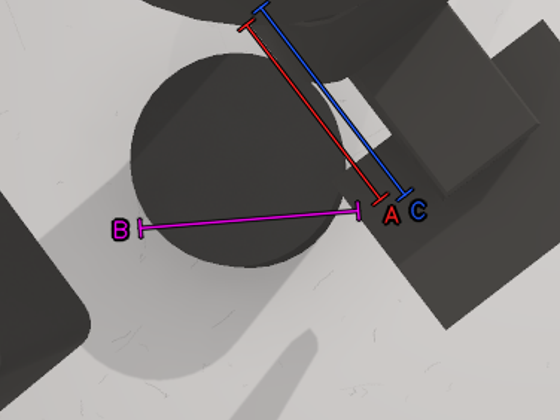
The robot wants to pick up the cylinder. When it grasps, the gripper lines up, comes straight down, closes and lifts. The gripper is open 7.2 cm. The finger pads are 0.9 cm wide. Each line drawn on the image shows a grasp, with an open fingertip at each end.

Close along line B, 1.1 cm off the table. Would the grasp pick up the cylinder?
Yes.
